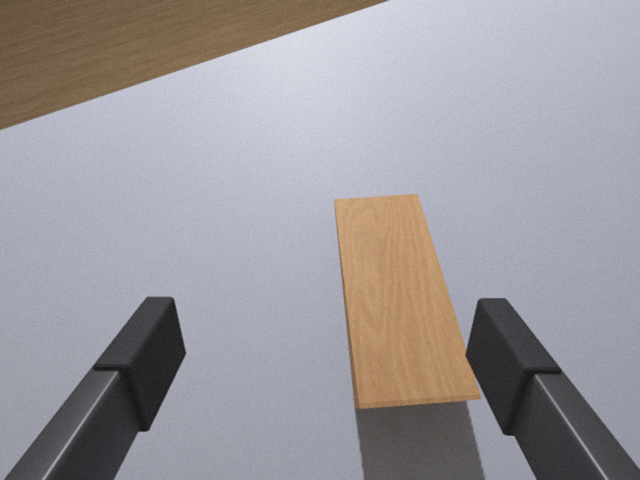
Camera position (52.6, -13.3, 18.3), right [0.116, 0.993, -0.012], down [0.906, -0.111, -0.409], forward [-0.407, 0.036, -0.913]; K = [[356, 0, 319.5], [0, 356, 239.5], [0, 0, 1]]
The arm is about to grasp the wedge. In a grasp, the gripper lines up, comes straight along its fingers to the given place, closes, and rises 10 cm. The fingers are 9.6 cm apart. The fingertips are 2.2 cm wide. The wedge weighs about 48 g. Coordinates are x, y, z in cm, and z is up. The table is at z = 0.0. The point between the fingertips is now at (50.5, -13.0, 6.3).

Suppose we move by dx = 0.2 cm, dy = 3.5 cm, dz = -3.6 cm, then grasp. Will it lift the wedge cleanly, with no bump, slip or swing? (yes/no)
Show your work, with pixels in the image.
Open fingertips: (294, 338) and (521, 339)
Their height above the table: 2.7 cm
Way in: clear.
The fingers overlap it by 0.8 cm from their tips.
Width at the pads: 4.8 cm
Once gripped, the pads press on it about 5° from head-on.
Weight: about 48 g
Center of mass: (396, 312)
The pads can hold that.
Answer: yes
